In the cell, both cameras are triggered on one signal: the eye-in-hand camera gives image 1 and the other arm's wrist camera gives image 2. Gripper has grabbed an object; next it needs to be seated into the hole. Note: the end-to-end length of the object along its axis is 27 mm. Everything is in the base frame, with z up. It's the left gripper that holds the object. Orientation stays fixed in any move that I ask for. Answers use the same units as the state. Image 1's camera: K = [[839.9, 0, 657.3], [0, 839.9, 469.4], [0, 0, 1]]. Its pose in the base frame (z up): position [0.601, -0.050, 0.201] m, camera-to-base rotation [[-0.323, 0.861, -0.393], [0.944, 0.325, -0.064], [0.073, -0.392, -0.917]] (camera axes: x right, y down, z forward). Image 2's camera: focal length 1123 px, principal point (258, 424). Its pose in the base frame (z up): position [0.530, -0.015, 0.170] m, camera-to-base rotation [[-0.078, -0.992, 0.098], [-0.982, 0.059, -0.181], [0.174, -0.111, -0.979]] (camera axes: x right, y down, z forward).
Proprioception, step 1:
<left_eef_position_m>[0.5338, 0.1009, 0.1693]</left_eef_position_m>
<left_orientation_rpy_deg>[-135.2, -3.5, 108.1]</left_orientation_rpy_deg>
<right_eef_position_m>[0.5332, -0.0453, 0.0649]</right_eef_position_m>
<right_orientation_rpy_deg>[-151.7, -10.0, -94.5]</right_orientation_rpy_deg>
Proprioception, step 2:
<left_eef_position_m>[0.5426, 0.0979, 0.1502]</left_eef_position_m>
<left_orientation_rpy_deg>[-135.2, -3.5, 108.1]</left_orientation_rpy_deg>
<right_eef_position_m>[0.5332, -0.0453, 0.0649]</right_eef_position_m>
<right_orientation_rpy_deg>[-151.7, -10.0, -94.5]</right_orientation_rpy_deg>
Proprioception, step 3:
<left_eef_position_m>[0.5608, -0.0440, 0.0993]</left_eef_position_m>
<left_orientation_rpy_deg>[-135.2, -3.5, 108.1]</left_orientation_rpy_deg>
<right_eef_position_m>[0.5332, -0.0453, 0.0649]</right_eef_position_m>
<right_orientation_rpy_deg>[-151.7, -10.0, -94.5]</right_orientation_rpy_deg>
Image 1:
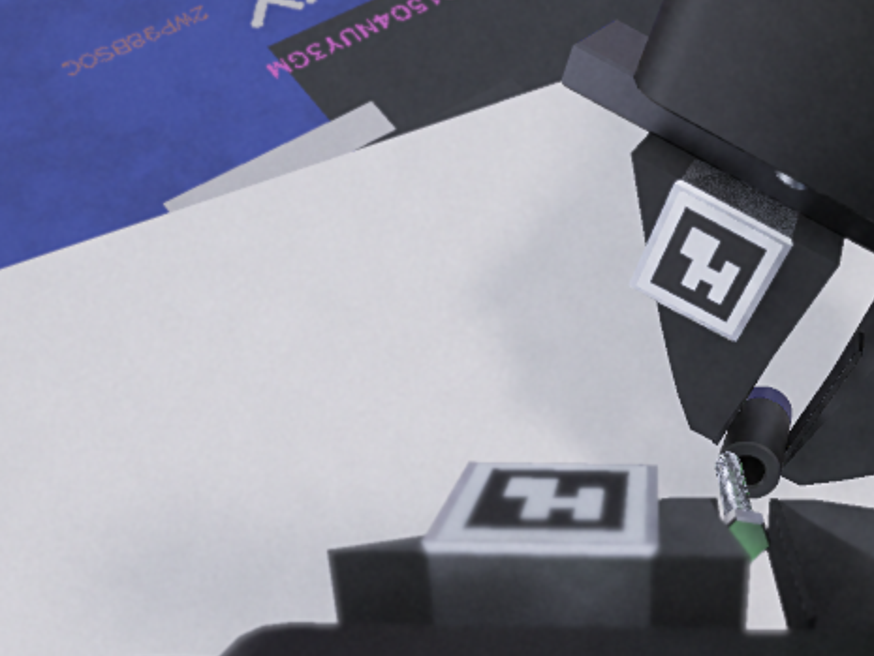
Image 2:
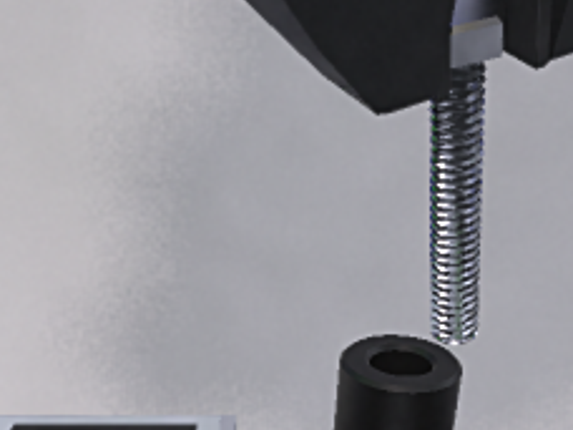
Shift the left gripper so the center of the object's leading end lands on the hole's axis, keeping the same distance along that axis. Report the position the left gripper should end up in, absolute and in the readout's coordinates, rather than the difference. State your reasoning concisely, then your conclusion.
Now at [0.5608, -0.0440, 0.0993]
Move by [0.0014, 0.0035, -0.0018]
x: 0.5608 + 0.0014 = 0.5622
y: -0.0440 + 0.0035 = -0.0405
z: 0.0993 - 0.0018 = 0.0975
So: [0.5622, -0.0405, 0.0975]
